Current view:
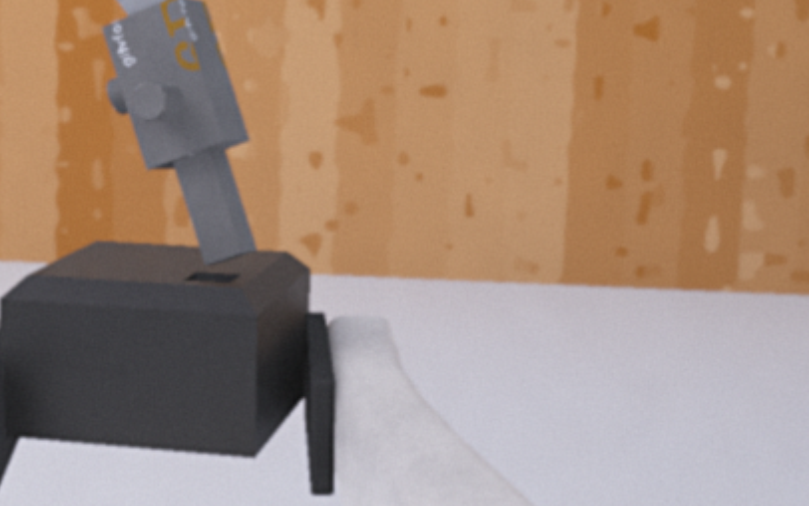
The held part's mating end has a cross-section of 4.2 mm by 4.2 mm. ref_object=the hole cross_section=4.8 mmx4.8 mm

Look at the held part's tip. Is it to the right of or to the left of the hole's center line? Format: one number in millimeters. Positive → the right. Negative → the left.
1.9
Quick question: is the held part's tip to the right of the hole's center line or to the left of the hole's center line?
Right
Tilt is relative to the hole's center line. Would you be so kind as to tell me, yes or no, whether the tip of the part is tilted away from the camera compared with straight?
No
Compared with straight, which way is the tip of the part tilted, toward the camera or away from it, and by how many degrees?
Toward the camera, 14.0°
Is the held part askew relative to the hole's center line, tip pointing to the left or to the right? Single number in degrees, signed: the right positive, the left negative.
18.3
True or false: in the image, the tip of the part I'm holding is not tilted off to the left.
True
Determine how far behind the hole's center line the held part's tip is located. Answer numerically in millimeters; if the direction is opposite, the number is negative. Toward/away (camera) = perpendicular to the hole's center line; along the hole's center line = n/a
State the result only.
0.7
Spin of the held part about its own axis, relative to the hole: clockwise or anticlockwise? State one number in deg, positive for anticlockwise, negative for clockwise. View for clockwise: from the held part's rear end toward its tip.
-7.6
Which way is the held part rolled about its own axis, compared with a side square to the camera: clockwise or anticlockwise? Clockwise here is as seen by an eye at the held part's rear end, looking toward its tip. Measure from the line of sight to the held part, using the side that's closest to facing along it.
Clockwise
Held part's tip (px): [231, 258]
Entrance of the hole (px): [212, 277]
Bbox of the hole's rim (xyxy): [183, 271, 241, 283]
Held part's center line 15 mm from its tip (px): [186, 116]
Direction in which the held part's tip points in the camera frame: [0.30, 0.95, -0.06]
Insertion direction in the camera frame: [-0.02, 0.99, 0.17]
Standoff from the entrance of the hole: 1.9 mm
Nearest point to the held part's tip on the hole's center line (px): [212, 259]
